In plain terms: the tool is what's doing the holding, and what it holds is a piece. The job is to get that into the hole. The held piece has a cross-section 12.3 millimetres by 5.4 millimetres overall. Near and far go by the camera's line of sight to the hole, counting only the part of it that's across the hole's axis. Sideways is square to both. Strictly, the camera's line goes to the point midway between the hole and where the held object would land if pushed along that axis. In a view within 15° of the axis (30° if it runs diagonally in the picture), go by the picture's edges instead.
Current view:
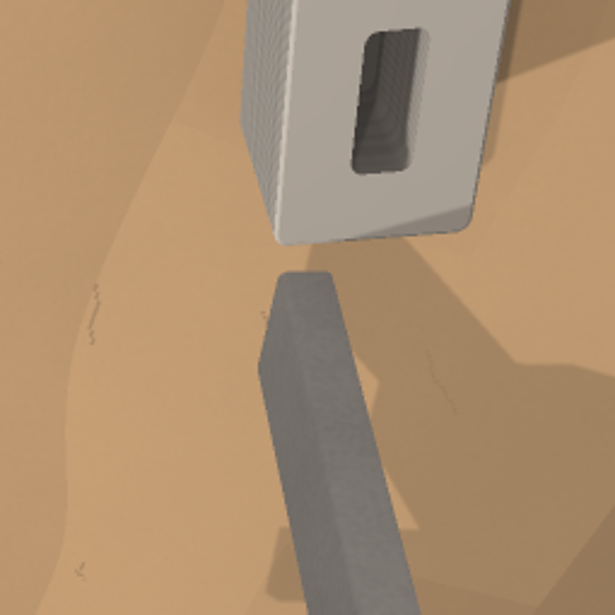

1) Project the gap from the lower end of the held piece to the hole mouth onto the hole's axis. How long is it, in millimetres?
1.1 mm

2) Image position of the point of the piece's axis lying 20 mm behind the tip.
x=324, y=456

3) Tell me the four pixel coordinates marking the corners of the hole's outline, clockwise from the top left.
x=365, y=32, x=432, y=26, x=411, y=170, x=349, y=175

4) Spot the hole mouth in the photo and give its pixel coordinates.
x=389, y=103

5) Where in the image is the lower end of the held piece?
x=293, y=322

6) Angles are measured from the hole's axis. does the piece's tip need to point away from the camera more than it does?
yes

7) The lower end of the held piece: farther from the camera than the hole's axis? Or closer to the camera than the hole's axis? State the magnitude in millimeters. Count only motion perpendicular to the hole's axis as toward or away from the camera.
15.4 mm farther

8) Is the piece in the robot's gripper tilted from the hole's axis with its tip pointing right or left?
right

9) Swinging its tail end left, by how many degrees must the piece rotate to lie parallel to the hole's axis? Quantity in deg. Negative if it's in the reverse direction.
-3

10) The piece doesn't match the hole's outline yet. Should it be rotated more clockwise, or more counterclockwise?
It should be rotated more counterclockwise.

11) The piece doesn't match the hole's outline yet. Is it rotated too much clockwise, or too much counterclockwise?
It's rotated too much clockwise.

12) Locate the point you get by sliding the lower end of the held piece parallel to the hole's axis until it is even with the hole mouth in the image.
x=291, y=317
